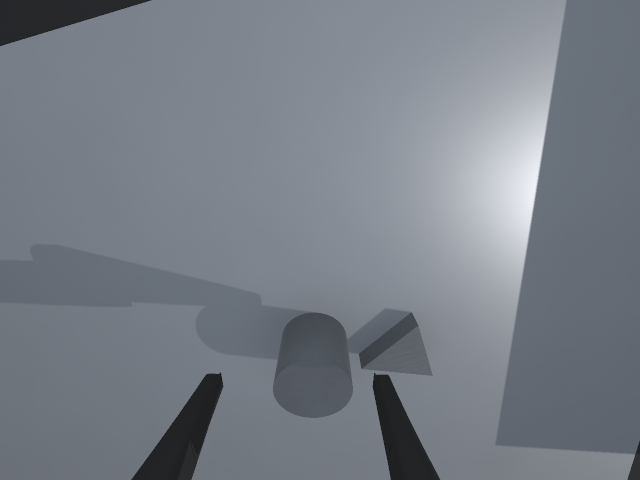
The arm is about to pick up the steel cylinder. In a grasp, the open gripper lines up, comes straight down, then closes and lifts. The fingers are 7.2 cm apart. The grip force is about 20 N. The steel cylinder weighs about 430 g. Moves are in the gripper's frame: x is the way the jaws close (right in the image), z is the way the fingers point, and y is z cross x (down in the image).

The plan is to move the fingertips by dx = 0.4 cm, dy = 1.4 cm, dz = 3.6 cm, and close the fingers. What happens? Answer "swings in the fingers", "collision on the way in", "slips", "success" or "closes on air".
success

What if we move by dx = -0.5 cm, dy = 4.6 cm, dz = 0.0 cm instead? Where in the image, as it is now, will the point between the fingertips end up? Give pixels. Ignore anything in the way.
(290, 441)

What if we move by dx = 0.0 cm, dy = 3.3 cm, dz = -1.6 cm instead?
(297, 459)

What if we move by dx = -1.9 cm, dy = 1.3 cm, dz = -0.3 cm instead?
(258, 405)

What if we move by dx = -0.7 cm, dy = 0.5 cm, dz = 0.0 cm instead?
(284, 387)

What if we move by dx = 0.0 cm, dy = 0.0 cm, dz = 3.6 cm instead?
(302, 329)

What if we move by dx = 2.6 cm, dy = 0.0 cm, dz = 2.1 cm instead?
(347, 347)
